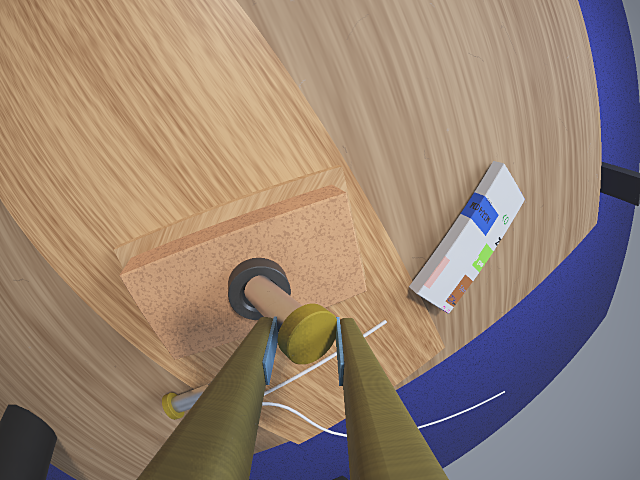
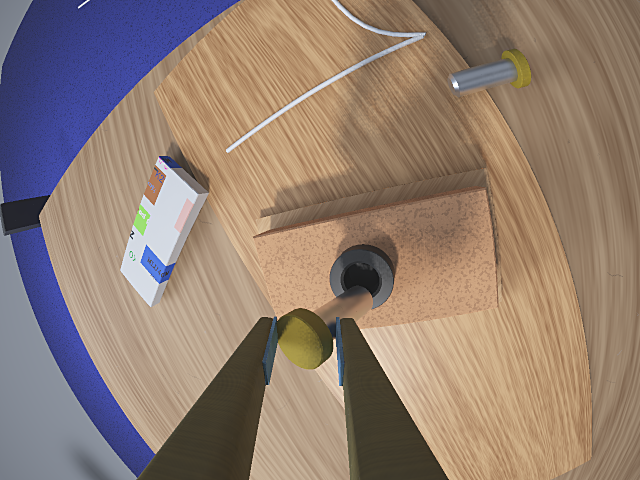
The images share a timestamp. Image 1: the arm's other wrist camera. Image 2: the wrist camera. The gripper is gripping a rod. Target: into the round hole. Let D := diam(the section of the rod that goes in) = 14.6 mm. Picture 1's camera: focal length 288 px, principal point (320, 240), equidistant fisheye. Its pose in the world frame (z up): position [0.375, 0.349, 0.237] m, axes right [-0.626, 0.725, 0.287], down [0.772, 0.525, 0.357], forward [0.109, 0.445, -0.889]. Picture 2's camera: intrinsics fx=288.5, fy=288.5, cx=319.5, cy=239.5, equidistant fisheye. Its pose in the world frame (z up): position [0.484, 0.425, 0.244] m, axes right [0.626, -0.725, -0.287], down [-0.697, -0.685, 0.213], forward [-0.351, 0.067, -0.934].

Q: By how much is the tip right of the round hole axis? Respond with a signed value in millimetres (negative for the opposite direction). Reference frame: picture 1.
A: -0.9
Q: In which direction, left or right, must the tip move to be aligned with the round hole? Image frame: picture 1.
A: Right
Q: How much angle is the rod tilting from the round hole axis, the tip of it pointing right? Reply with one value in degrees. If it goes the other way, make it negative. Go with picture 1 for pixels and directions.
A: -20
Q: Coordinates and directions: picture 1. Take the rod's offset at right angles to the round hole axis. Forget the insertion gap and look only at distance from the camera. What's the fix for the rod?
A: Move it away from the camera.
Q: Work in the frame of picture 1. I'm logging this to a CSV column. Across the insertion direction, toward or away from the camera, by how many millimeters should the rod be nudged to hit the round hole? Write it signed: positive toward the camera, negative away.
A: -7.4
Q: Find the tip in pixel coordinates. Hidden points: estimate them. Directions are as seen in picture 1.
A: (256, 287)
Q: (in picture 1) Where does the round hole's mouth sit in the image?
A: (259, 295)
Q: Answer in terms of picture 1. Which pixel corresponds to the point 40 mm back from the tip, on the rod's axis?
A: (301, 328)
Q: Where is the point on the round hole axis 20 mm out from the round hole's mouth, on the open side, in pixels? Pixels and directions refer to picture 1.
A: (264, 318)
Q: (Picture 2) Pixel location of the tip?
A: (361, 298)
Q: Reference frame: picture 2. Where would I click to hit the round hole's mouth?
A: (361, 281)
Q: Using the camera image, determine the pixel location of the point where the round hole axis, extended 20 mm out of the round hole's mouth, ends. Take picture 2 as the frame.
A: (353, 297)
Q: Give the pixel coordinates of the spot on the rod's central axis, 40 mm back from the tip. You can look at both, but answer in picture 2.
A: (311, 334)
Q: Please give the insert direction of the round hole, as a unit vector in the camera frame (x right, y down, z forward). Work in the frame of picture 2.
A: [0.29, -0.21, 0.93]
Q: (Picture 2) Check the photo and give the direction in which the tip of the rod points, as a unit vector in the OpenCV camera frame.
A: [0.60, -0.20, 0.77]
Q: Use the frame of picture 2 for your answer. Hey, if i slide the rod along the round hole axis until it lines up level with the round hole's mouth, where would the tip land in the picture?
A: (363, 294)
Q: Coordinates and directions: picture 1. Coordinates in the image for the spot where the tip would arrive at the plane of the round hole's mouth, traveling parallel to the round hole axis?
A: (255, 283)
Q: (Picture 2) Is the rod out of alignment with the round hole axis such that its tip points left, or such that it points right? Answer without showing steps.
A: Right
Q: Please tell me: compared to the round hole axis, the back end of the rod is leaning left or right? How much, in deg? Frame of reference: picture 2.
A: Left, 19°
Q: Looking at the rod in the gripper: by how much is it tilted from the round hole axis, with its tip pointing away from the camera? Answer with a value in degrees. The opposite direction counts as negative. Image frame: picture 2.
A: -8
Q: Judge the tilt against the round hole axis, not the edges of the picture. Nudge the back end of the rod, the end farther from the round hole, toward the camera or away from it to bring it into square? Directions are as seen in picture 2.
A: Toward the camera
